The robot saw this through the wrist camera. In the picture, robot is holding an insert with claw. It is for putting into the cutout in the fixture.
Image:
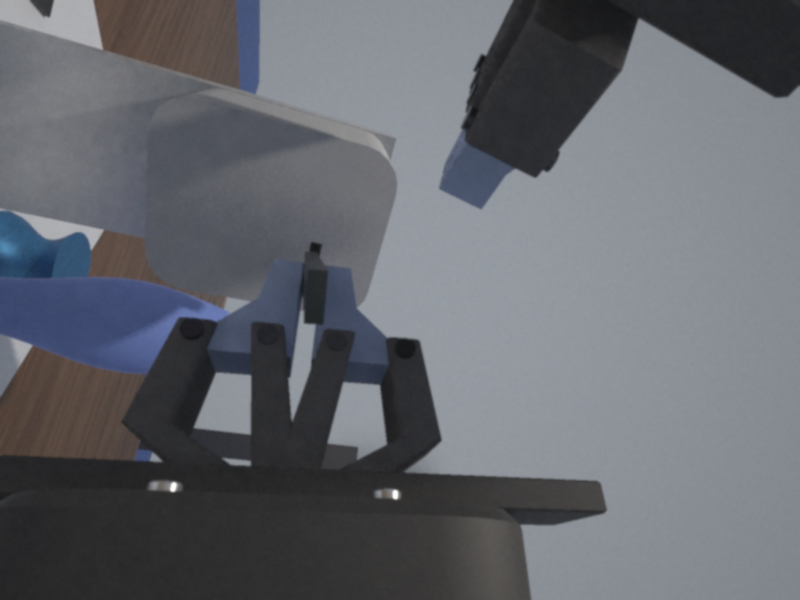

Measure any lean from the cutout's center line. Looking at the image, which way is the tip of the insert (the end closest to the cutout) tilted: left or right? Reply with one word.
left
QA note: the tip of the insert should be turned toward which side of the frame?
Right
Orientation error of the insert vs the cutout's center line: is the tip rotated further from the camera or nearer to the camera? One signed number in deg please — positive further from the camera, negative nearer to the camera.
+20
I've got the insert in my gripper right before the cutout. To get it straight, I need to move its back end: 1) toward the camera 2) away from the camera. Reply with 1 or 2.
2
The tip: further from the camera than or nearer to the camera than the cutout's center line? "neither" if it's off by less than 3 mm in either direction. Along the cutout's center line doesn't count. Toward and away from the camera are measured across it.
neither
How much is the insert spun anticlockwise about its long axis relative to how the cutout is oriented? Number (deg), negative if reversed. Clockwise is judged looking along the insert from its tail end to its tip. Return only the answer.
+6
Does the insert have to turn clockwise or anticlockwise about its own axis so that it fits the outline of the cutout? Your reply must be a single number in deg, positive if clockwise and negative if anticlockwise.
+6
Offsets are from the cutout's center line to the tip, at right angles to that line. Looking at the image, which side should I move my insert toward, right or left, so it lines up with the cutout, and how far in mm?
Right, 0.9 mm
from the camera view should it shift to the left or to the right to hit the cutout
to the right
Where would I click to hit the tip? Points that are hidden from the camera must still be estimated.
(309, 267)
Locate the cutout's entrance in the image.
(313, 257)
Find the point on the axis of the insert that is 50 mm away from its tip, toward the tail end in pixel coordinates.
(314, 290)
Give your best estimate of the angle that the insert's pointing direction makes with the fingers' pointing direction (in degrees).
49°
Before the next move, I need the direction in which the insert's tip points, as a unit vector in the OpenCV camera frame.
[-0.22, -0.16, 0.96]
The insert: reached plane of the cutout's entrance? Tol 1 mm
No
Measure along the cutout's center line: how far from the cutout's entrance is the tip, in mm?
10.0 mm
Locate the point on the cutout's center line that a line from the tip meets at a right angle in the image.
(312, 269)
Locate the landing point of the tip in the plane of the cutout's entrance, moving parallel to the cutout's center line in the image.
(311, 255)
